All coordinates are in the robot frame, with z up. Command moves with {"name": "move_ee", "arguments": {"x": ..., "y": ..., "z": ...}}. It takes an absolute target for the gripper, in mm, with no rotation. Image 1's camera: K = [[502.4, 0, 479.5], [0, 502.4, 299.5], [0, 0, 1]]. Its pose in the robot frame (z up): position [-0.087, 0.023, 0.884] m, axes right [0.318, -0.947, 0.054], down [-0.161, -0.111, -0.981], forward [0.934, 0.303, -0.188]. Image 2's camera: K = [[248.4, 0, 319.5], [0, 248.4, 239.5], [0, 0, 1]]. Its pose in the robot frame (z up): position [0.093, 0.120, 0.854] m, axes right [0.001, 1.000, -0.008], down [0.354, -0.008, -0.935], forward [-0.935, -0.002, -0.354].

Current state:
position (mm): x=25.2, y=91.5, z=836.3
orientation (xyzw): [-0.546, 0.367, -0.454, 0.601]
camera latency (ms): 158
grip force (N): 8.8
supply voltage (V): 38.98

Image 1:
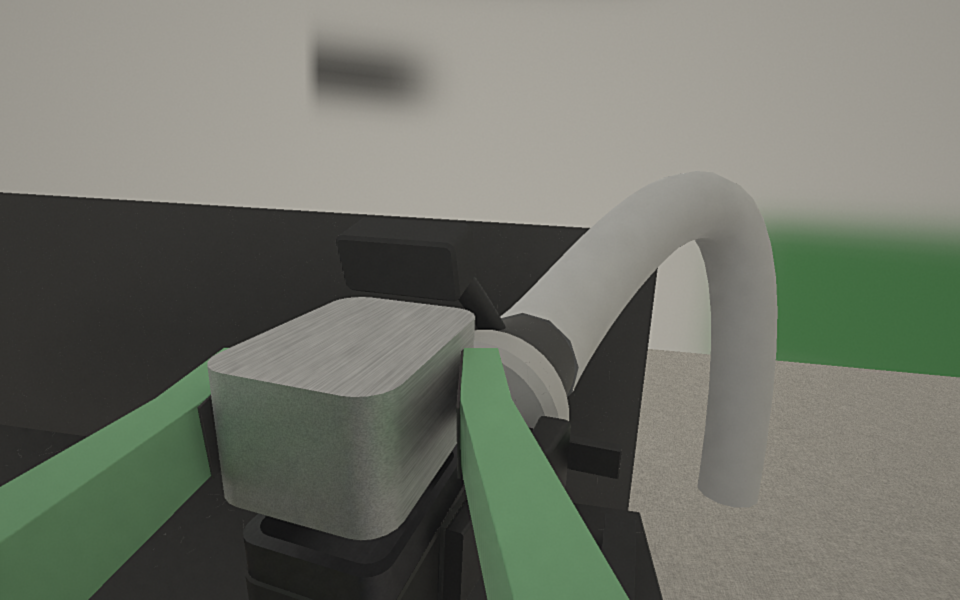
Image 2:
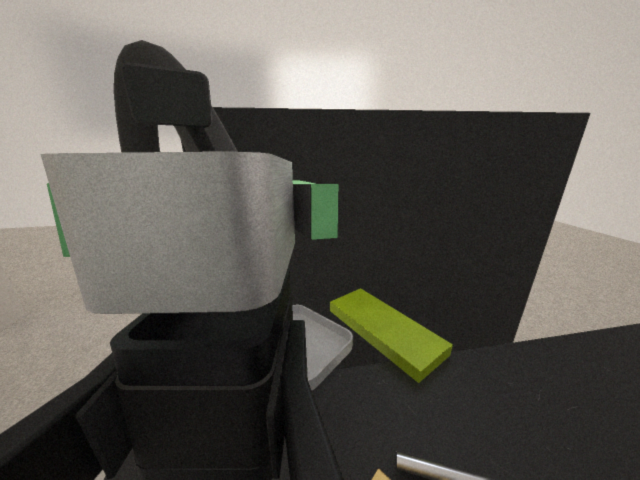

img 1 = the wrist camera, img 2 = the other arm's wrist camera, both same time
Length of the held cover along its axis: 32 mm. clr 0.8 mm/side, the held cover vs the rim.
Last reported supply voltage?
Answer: 38.98 V
